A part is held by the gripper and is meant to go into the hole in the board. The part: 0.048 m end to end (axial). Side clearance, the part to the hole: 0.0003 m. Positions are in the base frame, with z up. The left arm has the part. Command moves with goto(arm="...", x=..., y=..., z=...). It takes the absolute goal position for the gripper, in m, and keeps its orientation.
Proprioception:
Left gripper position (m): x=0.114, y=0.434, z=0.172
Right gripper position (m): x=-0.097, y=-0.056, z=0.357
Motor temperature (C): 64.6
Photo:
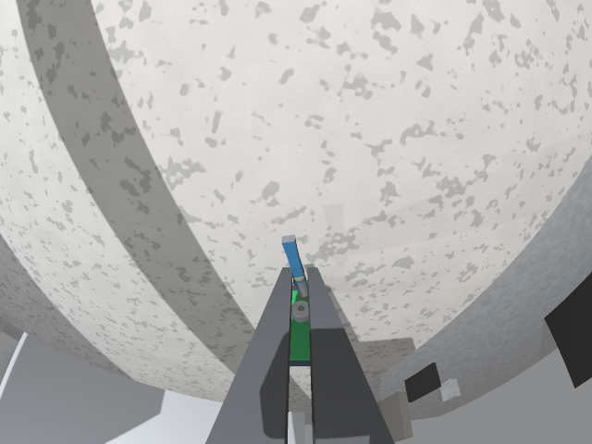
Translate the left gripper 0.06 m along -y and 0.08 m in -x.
goto(arm="left", x=0.034, y=0.374, z=0.172)
